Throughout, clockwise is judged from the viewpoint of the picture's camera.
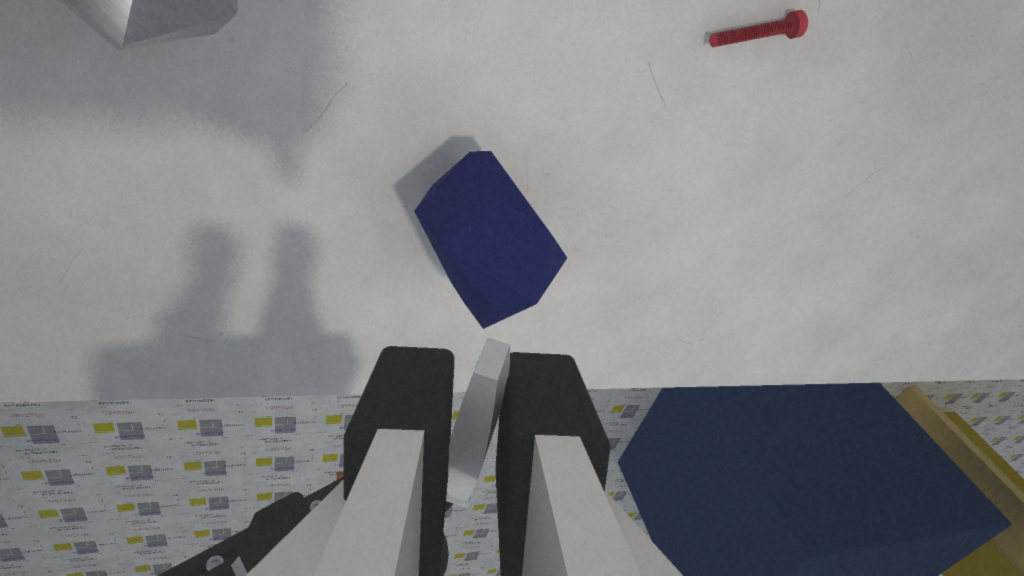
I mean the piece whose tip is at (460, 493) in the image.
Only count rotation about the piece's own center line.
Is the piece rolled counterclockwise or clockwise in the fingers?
Clockwise
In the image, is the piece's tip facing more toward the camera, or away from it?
Away
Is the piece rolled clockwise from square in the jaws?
Yes
